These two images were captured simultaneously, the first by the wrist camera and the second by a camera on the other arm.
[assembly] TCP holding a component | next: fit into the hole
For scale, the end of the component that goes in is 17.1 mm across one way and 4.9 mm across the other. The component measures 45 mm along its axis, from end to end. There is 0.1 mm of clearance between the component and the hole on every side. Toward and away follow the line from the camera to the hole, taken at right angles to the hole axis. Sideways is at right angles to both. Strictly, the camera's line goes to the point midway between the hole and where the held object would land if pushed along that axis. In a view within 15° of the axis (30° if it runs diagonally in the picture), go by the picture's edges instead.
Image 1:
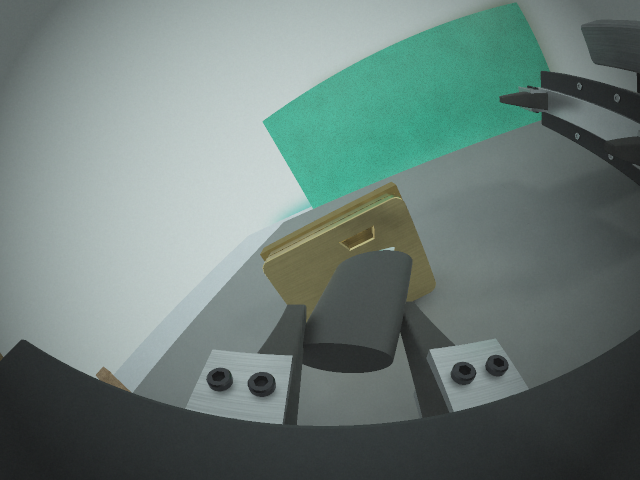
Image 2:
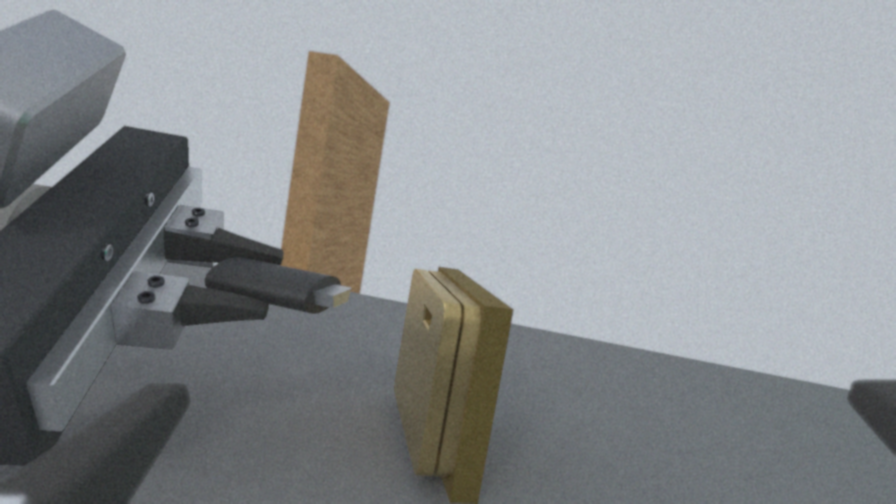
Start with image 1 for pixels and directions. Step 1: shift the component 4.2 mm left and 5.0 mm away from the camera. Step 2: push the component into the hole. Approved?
Not yet. Tilt the component's back end 23 degrees right and 3 degrees towards the camera, pivoting on its leading end. Then make that move, and push it straight in.
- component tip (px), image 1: x=375, y=256
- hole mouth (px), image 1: x=359, y=239
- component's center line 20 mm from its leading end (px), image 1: x=362, y=293
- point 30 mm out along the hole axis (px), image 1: x=367, y=267
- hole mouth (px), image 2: x=426, y=317
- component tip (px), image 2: x=341, y=298
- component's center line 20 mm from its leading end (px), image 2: x=291, y=287
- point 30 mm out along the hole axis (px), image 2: x=348, y=308
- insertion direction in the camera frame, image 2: [0.97, 0.14, 0.22]
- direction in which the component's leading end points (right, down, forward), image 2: [0.97, 0.18, -0.19]
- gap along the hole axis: 32.9 mm
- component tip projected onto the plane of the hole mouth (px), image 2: x=430, y=309
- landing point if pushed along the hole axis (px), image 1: x=364, y=227
